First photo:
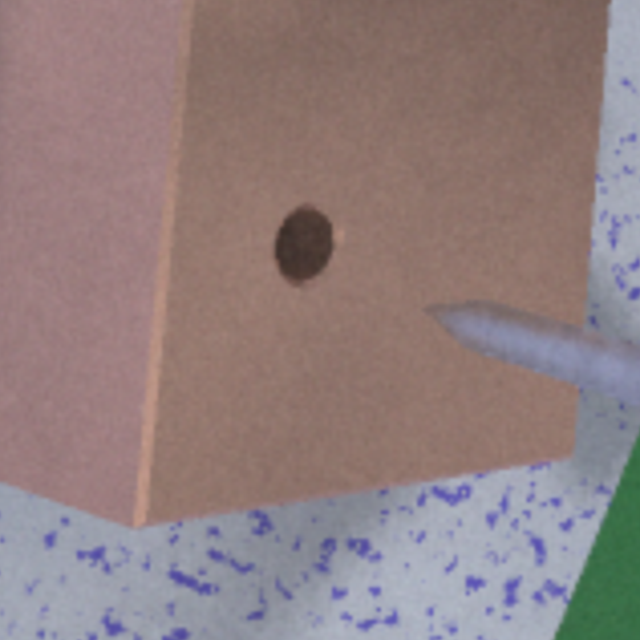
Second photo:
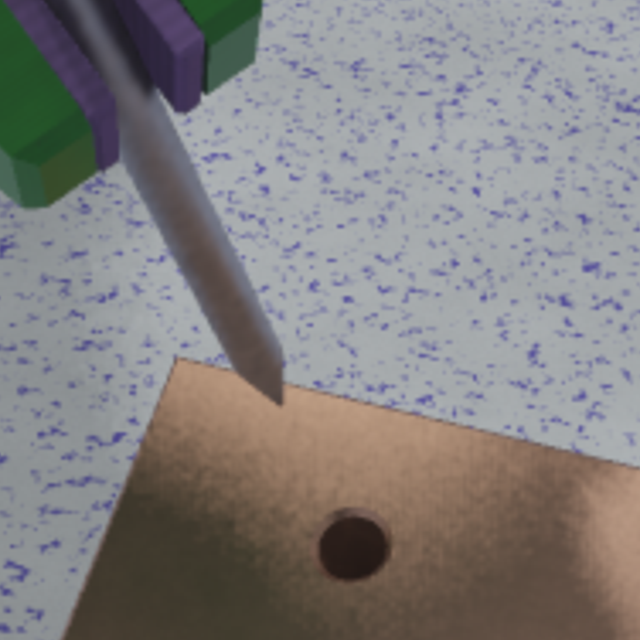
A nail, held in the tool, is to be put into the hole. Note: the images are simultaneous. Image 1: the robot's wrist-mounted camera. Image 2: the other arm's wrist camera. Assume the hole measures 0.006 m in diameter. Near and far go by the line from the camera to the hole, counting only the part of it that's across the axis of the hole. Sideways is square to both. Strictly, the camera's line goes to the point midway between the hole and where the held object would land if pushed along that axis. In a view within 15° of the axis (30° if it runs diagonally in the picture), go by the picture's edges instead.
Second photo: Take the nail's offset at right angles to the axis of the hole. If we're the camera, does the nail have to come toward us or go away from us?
toward us
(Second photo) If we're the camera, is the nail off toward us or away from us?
away from us
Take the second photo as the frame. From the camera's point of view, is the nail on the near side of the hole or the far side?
The far side.
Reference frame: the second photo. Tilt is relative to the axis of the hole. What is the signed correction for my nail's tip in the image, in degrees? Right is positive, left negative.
-3°
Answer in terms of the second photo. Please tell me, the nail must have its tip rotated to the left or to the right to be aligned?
To the left.
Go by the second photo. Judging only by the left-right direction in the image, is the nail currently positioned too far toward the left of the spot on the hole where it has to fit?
Yes
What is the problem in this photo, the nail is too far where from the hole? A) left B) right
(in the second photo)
A
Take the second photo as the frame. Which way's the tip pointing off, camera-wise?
Toward the camera.
